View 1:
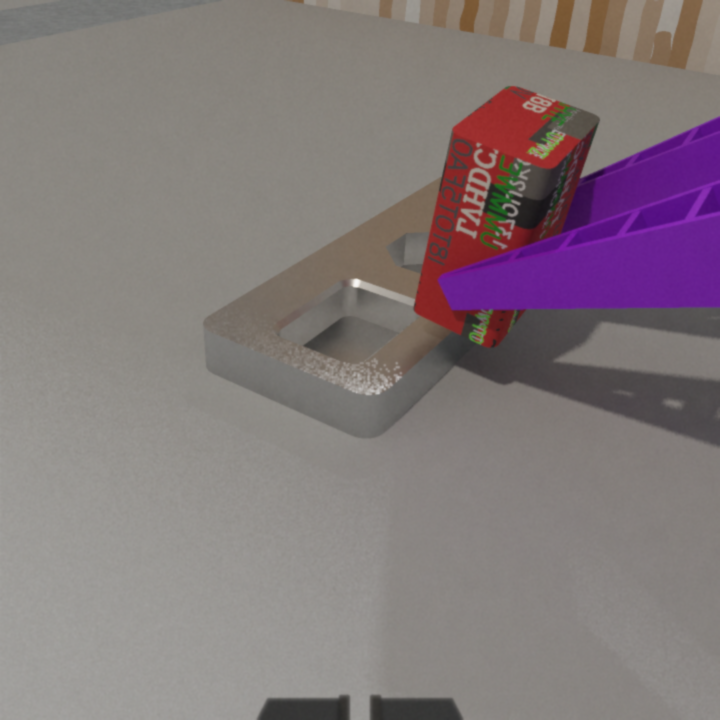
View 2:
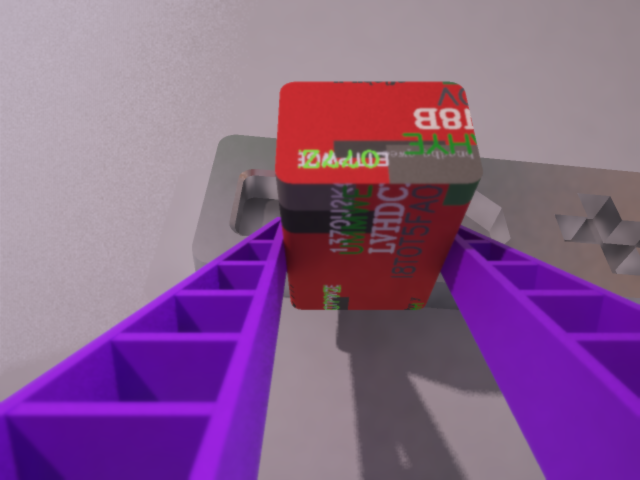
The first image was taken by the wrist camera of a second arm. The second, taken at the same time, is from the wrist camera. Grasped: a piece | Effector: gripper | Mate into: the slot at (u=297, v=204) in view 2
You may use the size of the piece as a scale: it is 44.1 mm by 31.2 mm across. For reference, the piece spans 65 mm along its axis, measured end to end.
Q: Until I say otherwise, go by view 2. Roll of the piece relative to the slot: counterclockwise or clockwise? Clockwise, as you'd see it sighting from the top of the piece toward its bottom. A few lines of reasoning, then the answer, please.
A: Across its bottom, its midline runs from x=291, y=266 to x=423, y=266
Matched to the slot, that would run from x=291, y=264 to x=423, y=269
So it's rolled about 2° counterclockwise
Answer: Counterclockwise
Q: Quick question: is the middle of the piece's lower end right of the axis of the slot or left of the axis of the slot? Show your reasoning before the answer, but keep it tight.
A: Bottom at x=357, y=266, slot at x=297, y=204
Gap along the axis ≈ 11.1 mm
Pushed straight in, it lands at x=352, y=285
Its miss has a component of 66.2 px right
Scale that way ≈ 2.66 px/mm
Offset = 66.2 / 2.66 = 24.9 mm
Answer: Right
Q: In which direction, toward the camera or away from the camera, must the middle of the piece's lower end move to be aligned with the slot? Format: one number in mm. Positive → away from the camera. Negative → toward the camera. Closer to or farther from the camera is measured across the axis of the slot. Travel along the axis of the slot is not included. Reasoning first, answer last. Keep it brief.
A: View 2: bottom at x=357, y=266, slot at x=297, y=204
View 1: bottom at x=479, y=298, slot at x=351, y=317
Let g be the gap along the axis, d the offset away from view 2's camera, and s the offset to the right in view 2
s ≈ 24.9 mm
In view 2 it looks -19.1 mm out along the axis: 0.7 g + 0.71 d - 0.06 s = -19.1
In view 1 it looks 43.3 mm across the axis (right is positive): -0.8 d + 0.6 s = 43.3
Solving: g = 10.8 mm, d = -35.4 mm
Answer: 35.4
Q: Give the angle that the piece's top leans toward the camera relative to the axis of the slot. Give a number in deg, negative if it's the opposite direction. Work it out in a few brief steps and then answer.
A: Bottom at x=357, y=266
50 mm back along its center line: x=370, y=170
If it were straight, that would be at x=386, y=150
The difference has a component of 19.9 px toward the camera
At about 2.54 px/mm, that's 19.9 / 2.54 = 7.8 mm
Its top leans asin(7.8 / 50) = 9° that way, so its bottom points away from the camera
Answer: 9
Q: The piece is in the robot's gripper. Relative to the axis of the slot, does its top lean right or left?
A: Left
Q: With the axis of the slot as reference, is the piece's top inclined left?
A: Yes
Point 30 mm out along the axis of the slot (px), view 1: x=355, y=239
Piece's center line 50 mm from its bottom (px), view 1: x=516, y=168
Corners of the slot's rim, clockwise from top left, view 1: x=272, y=330, x=348, y=279, x=426, y=306, x=355, y=363
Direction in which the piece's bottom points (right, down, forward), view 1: [-0.12, 0.73, 0.67]
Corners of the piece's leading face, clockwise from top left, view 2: x=292, y=228, x=418, y=228, x=428, y=309, x=289, y=309
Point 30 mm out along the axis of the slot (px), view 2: x=302, y=145
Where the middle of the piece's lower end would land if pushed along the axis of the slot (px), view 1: x=475, y=325
